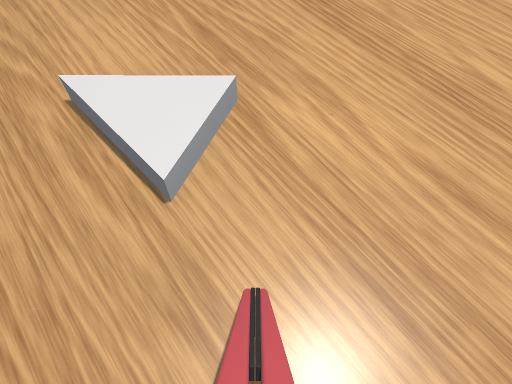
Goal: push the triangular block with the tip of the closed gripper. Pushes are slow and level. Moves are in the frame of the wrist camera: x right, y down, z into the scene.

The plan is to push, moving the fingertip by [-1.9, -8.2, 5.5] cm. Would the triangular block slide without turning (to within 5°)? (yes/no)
no

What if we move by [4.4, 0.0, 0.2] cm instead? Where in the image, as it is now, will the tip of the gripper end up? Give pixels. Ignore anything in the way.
[400, 291]
